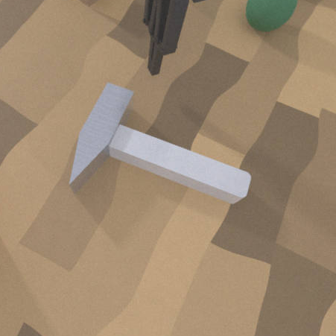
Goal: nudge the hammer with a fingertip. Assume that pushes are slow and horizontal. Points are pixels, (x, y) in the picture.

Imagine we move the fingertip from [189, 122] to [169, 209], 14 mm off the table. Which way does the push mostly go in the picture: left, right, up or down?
down

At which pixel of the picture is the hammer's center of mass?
[108, 132]

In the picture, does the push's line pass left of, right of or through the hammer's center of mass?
Right of it

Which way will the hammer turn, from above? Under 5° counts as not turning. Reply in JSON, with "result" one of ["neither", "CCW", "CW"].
{"result": "CW"}
